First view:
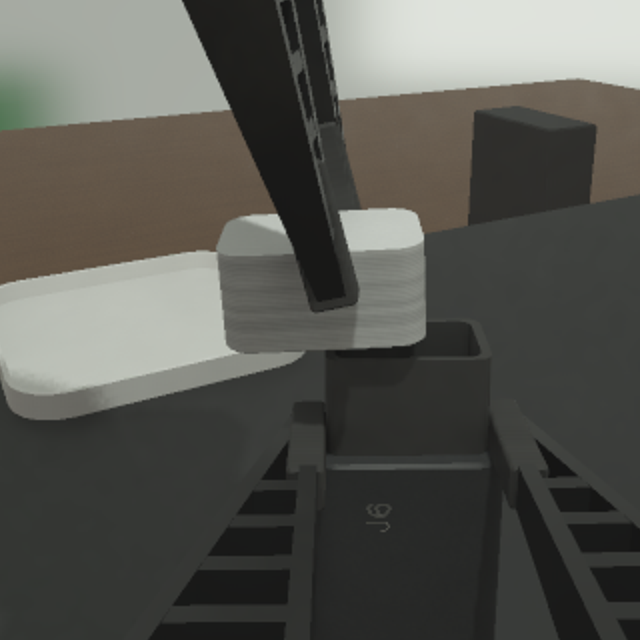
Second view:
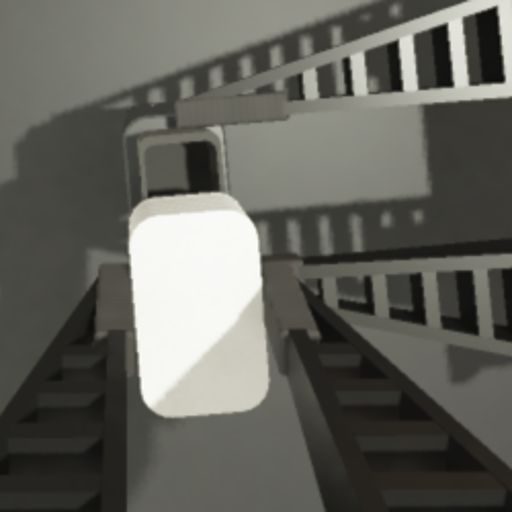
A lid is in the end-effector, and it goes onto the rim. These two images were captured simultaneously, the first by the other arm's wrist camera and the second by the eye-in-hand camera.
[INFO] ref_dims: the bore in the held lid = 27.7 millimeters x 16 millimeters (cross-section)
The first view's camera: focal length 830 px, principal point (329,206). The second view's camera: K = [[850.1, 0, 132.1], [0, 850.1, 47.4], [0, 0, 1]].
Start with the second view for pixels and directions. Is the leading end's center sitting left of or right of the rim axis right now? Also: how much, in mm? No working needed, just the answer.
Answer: right, 1 mm
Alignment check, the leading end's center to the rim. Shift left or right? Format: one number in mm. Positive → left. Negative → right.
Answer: 1
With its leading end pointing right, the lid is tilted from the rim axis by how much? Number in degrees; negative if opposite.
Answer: 0
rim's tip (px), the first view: (405,338)
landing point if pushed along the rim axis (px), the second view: (190,280)
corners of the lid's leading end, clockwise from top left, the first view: (236,303), (416,294), (429,346), (222,356)
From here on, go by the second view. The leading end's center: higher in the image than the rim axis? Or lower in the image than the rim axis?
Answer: lower
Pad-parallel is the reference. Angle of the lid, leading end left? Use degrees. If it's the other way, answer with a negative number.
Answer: 0
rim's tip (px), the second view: (185,207)
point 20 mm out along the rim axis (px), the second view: (193,227)
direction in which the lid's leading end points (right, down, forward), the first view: [0.05, 0.95, 0.29]
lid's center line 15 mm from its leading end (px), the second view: (198,311)
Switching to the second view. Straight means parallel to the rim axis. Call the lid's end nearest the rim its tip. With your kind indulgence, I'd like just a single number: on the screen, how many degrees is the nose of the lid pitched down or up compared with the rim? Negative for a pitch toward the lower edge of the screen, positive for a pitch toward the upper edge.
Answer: +2°
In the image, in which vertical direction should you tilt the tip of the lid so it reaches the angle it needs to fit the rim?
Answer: Down
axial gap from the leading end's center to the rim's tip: 3 mm
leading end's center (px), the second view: (191,284)
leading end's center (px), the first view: (326,323)
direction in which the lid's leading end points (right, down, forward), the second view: [-0.01, -0.01, 1.00]
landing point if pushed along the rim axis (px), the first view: (326,339)
